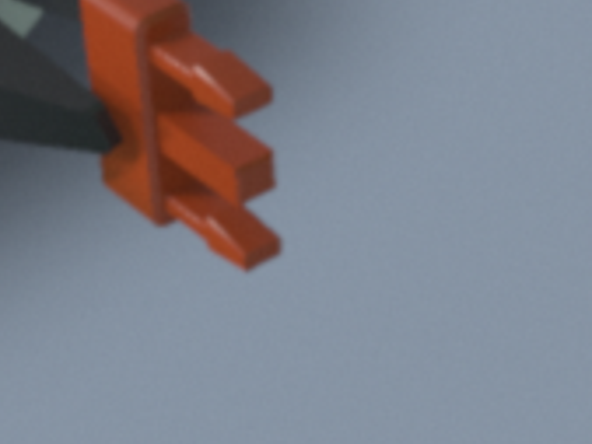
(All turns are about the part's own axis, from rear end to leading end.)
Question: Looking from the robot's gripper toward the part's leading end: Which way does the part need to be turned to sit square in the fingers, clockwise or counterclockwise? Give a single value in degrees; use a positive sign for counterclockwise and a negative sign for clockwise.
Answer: -18.5

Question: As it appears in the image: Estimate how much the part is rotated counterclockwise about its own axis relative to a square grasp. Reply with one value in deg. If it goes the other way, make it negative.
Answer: -18.5

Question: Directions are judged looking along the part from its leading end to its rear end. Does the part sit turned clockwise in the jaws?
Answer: Yes

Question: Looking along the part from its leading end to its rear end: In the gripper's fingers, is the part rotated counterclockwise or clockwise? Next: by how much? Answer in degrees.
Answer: 18.5° clockwise
